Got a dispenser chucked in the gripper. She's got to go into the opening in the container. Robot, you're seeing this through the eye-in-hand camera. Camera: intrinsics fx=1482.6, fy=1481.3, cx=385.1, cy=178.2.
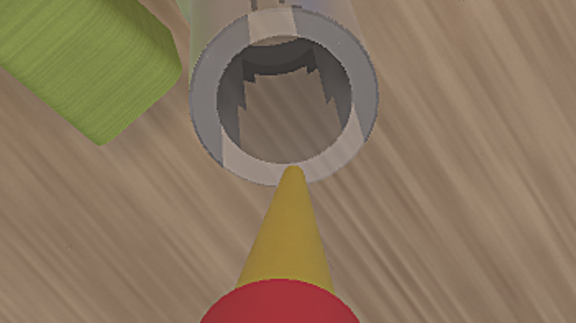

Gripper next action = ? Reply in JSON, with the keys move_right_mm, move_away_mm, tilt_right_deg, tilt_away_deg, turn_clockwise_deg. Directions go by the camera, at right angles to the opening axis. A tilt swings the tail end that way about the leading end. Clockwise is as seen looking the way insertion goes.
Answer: {"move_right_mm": 0.4, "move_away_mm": -1.5, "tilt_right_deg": 5, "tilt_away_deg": 1, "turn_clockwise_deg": 0}
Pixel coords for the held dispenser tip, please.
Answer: x=293, y=174
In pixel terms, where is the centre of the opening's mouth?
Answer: x=284, y=100
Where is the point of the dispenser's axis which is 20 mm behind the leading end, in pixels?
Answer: x=288, y=246
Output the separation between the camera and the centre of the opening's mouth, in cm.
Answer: 18.9 cm
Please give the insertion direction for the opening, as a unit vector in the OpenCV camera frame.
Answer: [-0.12, -0.37, 0.92]
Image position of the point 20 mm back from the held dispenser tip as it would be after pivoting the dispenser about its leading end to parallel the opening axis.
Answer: x=305, y=246
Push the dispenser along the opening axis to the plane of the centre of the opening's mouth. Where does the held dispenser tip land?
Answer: x=283, y=112
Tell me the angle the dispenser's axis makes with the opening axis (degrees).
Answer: 5°
